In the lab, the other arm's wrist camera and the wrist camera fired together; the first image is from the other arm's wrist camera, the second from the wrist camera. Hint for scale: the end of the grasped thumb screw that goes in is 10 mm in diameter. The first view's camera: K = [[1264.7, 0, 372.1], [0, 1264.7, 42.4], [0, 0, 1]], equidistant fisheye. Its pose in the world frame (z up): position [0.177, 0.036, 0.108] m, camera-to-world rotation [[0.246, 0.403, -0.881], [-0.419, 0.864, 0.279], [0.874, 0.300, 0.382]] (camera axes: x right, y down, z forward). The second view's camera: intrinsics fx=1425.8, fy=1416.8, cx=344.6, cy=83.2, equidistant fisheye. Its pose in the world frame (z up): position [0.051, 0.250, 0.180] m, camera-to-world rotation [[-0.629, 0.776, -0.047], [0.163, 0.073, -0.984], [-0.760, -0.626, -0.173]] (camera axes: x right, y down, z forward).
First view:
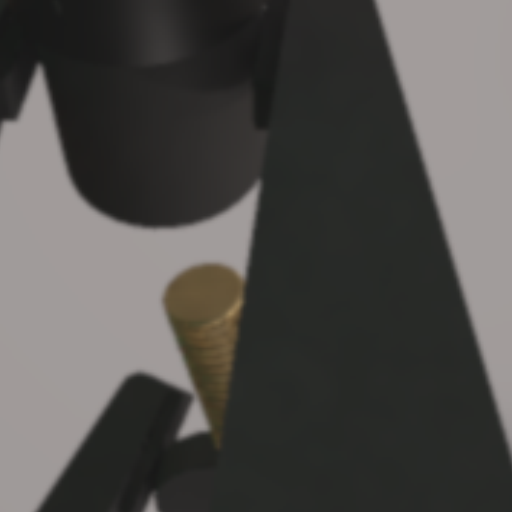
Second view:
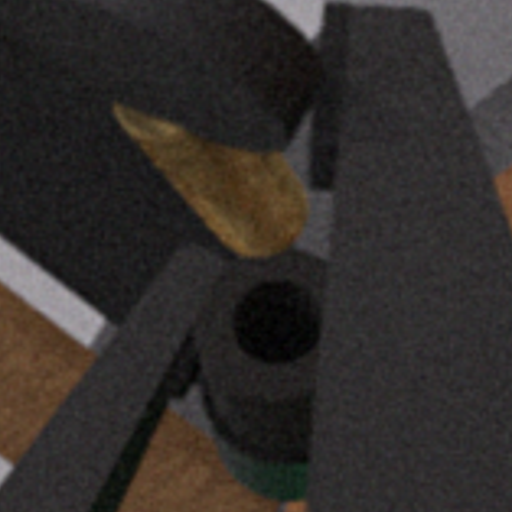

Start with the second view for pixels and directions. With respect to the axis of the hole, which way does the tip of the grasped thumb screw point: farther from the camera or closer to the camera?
Farther

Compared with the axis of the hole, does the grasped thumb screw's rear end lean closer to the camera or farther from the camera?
Closer

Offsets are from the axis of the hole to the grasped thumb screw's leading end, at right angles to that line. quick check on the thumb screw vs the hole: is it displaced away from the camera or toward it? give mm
away from the camera, 2 mm

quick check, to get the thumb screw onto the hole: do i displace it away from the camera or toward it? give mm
toward the camera, 2 mm

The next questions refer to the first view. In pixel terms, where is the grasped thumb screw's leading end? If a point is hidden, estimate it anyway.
[202, 291]

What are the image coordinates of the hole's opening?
[167, 148]

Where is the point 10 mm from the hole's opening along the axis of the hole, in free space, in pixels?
[177, 210]

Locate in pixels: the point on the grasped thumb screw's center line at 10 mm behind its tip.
[221, 348]

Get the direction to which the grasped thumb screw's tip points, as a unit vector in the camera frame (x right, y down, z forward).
[-0.14, -0.80, -0.58]

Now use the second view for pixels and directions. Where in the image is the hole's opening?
[277, 321]

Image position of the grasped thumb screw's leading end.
[263, 213]

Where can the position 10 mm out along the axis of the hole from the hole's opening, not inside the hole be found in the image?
[273, 290]

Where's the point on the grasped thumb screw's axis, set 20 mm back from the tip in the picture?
[204, 136]

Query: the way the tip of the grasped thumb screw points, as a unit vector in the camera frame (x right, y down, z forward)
[0.21, 0.43, 0.88]

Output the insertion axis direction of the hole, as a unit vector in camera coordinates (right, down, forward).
[0.00, 0.50, 0.86]

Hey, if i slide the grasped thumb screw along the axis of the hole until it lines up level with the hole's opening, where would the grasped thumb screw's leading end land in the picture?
[275, 308]

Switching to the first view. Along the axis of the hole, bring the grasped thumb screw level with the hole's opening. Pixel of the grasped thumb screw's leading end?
[179, 137]

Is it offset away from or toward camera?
Away

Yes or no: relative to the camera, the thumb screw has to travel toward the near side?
Yes

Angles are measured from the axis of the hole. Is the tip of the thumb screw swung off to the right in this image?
No.

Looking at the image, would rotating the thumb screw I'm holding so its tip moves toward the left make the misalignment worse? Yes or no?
Yes
